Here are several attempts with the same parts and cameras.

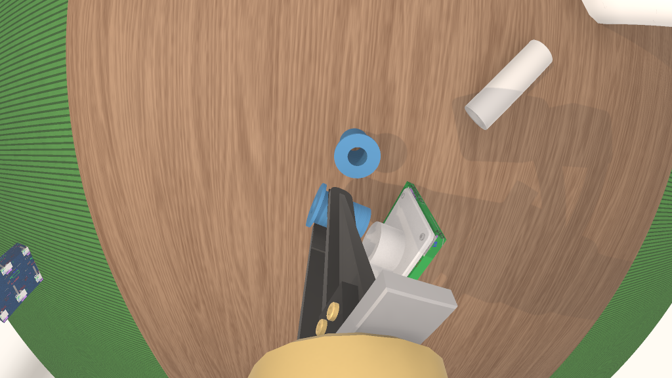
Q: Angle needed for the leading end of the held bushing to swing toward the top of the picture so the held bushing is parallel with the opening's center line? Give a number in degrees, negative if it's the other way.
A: 0
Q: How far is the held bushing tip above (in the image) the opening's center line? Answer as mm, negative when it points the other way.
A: +10
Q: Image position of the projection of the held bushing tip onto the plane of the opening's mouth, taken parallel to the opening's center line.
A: (374, 227)
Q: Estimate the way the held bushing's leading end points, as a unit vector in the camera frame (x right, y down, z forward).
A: [0.91, 0.37, 0.16]

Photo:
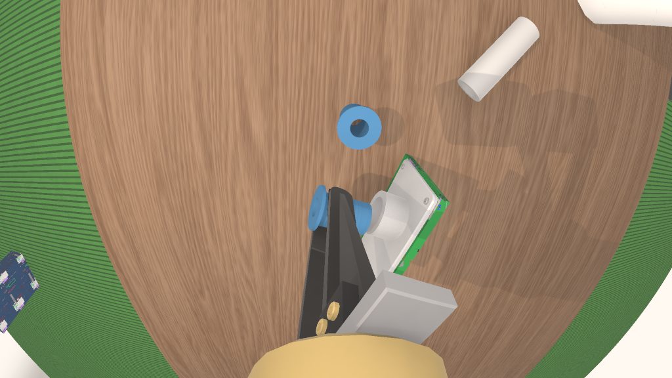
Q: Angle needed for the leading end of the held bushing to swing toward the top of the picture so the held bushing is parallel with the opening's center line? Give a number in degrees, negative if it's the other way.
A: -4
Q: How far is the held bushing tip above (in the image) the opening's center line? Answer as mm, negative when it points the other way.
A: -6
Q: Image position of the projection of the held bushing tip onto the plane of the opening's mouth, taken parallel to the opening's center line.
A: (372, 221)
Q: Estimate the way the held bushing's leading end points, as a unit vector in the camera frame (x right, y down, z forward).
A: [0.93, 0.25, 0.27]

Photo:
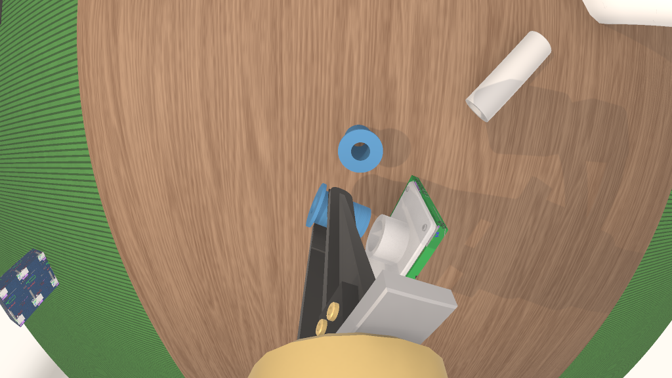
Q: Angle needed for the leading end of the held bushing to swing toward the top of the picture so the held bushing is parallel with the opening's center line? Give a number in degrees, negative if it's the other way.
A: +1
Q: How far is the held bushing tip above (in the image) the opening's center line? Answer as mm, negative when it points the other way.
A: +5
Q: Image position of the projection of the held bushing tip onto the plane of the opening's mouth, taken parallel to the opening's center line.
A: (378, 228)
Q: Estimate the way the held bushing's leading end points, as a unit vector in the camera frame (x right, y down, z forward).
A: [0.91, 0.37, 0.17]

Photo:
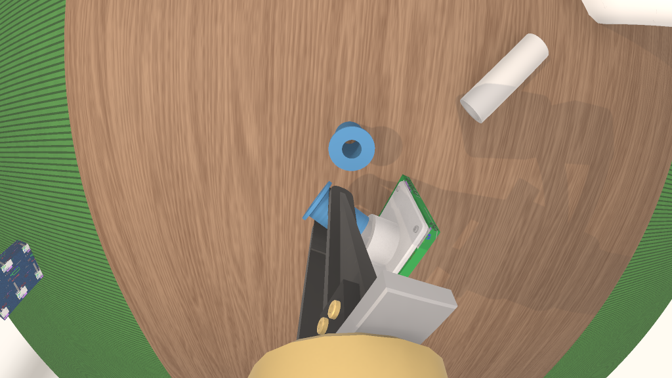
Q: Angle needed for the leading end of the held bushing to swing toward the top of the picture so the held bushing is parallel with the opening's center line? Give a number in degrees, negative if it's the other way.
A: +15
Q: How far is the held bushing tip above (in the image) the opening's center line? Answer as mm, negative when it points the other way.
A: +2
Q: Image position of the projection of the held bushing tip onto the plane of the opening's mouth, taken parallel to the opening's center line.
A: (366, 233)
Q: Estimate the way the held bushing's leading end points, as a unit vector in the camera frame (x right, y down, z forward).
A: [0.80, 0.59, 0.07]

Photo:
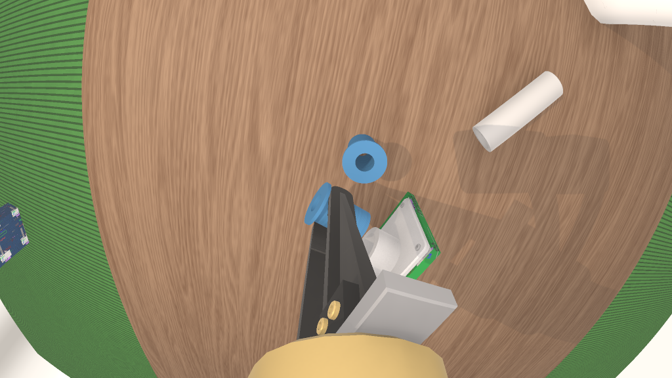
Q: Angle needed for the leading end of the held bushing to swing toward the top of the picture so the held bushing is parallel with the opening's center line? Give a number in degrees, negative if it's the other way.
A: 0
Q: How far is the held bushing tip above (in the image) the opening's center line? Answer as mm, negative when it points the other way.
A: +10
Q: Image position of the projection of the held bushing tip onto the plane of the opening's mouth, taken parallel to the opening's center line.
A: (373, 233)
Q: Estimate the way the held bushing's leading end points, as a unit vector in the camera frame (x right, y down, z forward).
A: [0.84, 0.48, 0.26]

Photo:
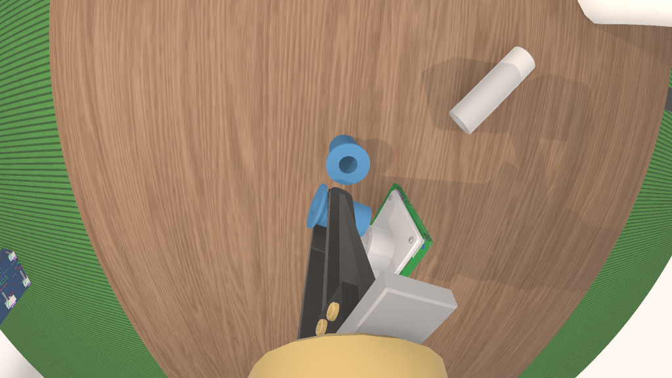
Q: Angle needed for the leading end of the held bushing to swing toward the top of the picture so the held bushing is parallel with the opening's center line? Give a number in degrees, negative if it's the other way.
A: 0
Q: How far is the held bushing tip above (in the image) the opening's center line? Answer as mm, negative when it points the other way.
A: +14
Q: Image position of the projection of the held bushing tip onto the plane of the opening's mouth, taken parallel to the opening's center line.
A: (373, 225)
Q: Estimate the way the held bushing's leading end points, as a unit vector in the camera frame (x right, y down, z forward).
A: [0.91, 0.34, 0.24]

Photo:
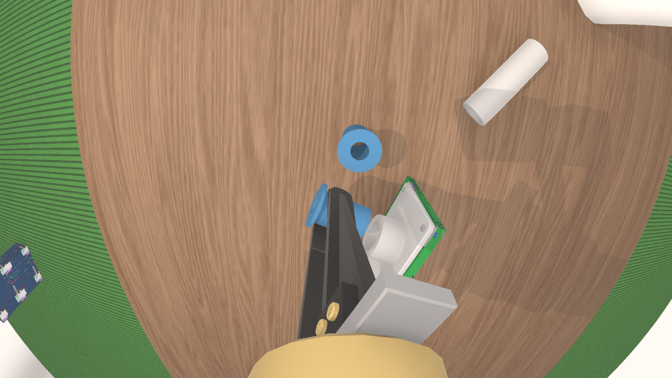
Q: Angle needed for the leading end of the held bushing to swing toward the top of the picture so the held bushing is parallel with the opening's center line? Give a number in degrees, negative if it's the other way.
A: +1
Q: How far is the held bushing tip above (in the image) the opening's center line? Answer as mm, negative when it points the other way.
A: +5
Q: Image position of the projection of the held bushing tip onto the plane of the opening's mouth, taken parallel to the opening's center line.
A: (376, 228)
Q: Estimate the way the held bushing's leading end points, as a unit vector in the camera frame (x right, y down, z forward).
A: [0.91, 0.38, 0.19]

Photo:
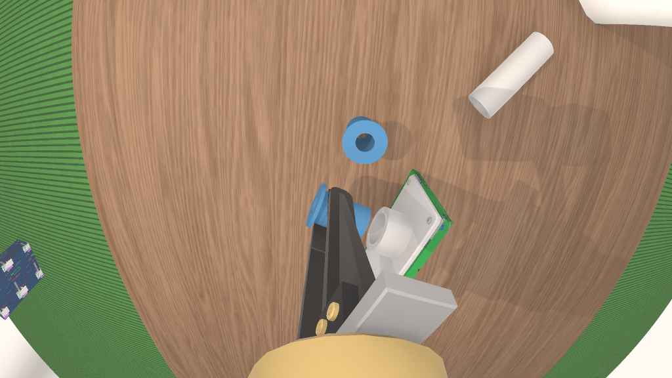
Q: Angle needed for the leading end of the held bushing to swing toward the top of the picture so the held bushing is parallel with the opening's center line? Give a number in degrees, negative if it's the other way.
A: 0
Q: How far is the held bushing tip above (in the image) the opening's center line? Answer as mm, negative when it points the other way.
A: 0
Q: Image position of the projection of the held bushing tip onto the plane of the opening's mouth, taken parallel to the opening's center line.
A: (377, 228)
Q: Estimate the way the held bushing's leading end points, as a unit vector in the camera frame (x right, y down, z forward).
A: [0.91, 0.37, 0.17]
